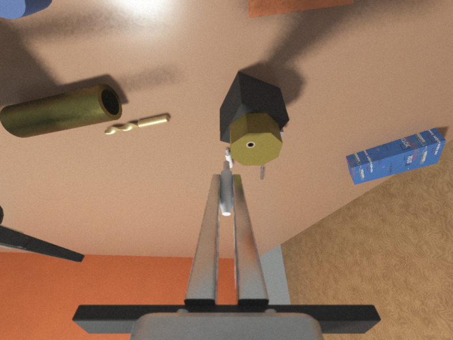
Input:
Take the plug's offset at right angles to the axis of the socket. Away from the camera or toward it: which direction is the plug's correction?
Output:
Away from the camera.

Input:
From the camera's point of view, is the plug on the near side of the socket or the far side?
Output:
The near side.

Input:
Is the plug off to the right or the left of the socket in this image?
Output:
The left

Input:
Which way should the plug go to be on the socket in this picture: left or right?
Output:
right

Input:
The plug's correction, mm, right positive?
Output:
23 mm
